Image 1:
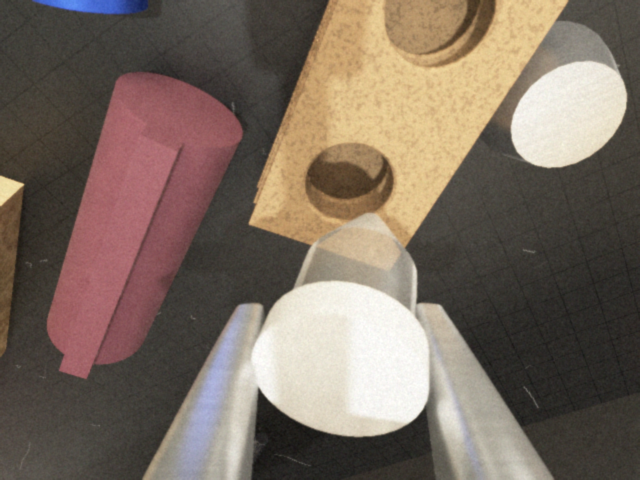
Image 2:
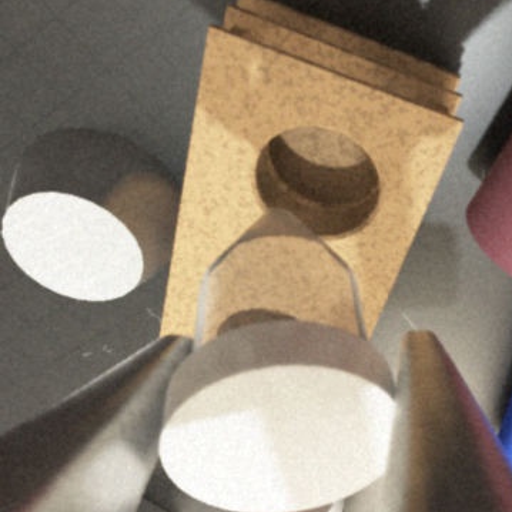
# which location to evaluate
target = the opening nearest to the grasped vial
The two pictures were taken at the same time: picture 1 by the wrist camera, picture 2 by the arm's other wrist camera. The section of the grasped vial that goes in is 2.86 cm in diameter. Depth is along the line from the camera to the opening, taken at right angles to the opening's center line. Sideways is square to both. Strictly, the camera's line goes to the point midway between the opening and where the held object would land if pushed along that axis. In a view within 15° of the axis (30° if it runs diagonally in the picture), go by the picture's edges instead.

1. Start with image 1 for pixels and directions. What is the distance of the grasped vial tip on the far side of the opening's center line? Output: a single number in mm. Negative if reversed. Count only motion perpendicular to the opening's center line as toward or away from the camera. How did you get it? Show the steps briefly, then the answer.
Image 1: tip at (370, 223), opening at (349, 186)
Image 2: tip at (278, 221), opening at (317, 186)
Let g be the gap along the axis, d the offset away from image 1's camera, and s the offset to the right in image 1
s ≈ 4.8 mm
In image 1 it looks 11.8 mm out along the axis: 0.49 g + 0.87 d - 0.03 s = 11.8
In image 2 it looks 9.7 mm out along the axis: 0.52 g - 0.73 d + 0.45 s = 9.7
Solving: g = 18.9 mm, d = 3.1 mm
Final answer: 3.1
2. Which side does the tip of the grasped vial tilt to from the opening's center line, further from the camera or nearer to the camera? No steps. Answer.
further
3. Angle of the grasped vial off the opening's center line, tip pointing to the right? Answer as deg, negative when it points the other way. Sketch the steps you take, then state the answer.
Tip at (370, 223)
50 mm back along its center line: (344, 346)
If it were straight, that would be at (392, 356)
The difference has a component of 46.6 px to the left
At about 4.79 px/mm, that's 46.6 / 4.79 = 9.7 mm
Its rear end leans asin(9.7 / 50) = 11° that way, so its tip points to the right
Final answer: 11
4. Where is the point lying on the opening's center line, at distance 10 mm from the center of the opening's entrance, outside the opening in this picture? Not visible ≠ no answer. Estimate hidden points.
(351, 202)
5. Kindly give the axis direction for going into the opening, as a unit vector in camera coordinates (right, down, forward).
[0.00, -0.57, 0.82]
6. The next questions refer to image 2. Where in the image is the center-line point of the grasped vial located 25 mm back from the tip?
(281, 297)
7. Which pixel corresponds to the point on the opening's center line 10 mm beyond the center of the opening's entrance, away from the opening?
(310, 208)
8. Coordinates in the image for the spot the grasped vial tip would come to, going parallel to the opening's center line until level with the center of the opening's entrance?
(293, 178)
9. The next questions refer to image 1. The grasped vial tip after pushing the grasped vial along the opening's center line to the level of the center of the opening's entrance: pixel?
(365, 191)
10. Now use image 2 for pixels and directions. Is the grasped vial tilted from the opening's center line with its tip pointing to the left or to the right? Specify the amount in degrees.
12° left
